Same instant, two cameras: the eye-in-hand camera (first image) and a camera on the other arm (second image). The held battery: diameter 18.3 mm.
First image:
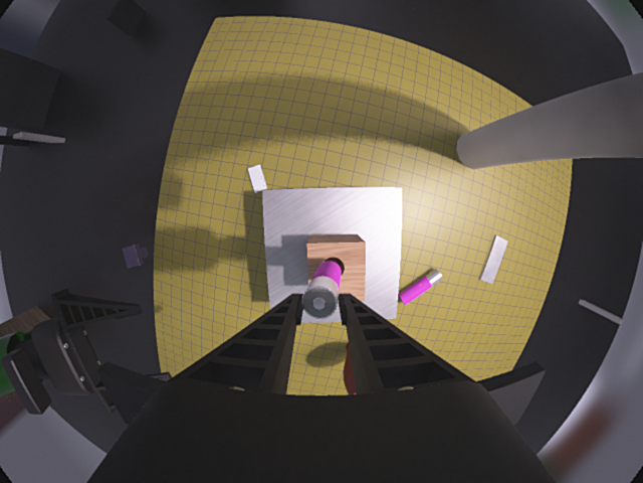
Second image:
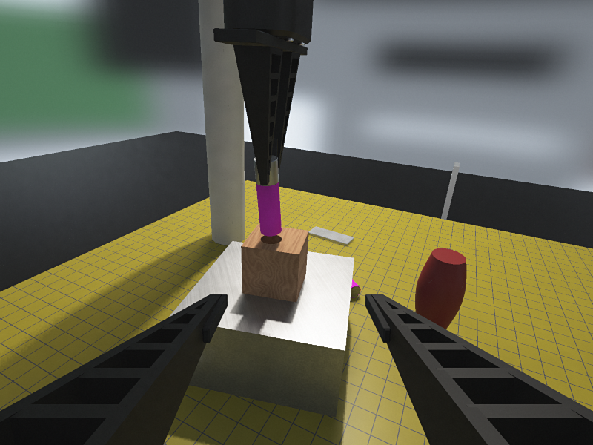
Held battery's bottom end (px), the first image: [329, 272]
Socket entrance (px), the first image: [332, 268]
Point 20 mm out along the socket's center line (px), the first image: [334, 275]
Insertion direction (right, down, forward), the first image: [0.00, -0.17, 0.99]
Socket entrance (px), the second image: [271, 239]
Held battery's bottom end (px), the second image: [271, 230]
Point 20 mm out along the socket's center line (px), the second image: [271, 218]
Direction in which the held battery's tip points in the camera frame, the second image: [0.03, 0.87, 0.50]
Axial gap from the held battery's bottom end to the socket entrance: 9.5 mm
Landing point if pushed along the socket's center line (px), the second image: [270, 240]
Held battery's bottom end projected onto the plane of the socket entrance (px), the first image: [328, 269]

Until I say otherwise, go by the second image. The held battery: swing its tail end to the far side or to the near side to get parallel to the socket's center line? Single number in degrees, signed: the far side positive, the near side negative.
5

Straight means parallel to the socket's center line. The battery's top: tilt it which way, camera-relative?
Away from the camera.

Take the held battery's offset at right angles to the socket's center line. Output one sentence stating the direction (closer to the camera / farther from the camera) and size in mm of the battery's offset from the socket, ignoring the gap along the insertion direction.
The battery is 3.2 mm closer to the camera.

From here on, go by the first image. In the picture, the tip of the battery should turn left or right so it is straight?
left

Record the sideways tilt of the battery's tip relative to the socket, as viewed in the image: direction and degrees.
Right, 6°
